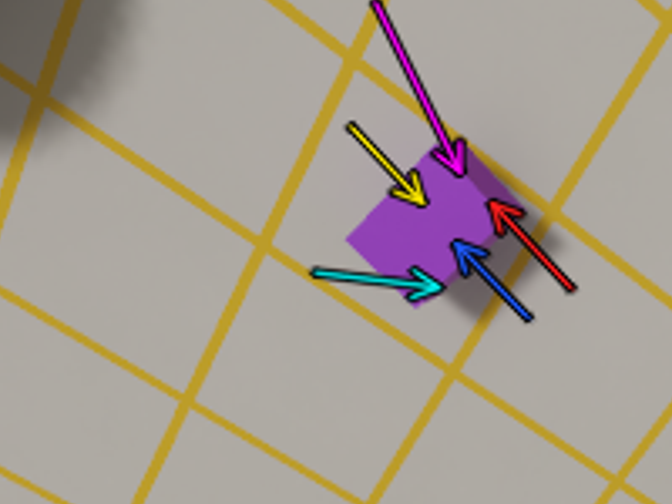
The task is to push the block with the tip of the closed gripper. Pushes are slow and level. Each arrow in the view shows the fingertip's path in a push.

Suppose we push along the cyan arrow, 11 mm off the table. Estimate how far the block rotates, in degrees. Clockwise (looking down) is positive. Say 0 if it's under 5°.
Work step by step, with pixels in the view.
The push goes from (315, 272) to (438, 287).
In the view, it goes mostly right.
The center of mass is at (438, 224).
The push's line passes below the center of mass.
Pushing right, below the center of mass, turns it counterclockwise.
Answer: -21
